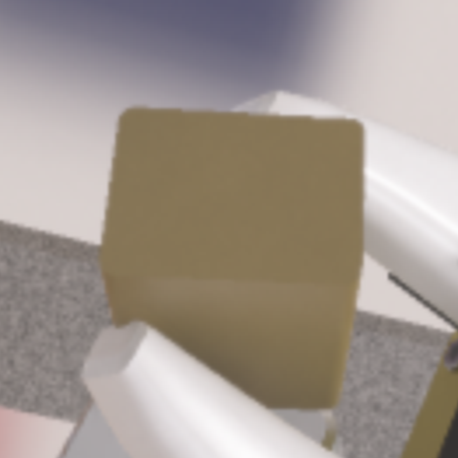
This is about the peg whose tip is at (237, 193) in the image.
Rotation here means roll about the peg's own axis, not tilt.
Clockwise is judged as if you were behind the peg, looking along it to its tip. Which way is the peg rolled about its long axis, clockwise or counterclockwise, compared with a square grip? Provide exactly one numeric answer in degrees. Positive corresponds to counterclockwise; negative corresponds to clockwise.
-22
